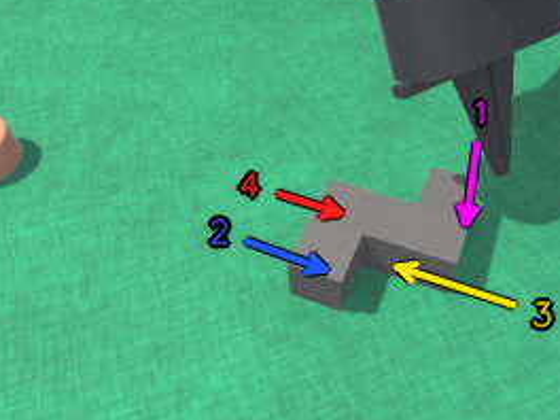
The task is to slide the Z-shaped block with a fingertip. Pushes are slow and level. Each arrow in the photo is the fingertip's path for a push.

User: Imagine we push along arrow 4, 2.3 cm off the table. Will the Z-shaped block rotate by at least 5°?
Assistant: No
